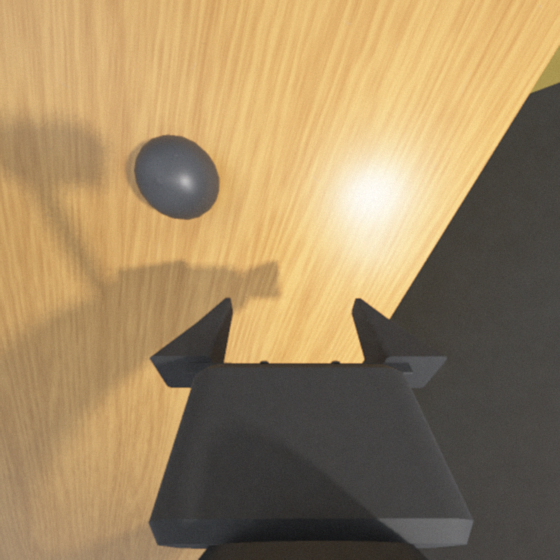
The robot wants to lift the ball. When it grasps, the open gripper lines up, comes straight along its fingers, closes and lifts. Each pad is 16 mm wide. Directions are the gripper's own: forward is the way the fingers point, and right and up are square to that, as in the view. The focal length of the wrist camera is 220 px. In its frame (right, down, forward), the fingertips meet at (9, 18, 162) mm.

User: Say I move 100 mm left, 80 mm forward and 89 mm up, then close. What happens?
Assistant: It slips out of the fingers as they lift.

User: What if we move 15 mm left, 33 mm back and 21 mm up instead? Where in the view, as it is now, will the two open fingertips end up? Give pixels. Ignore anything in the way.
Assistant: (190, 320) and (350, 320)

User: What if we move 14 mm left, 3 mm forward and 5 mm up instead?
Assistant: (213, 297) and (334, 297)
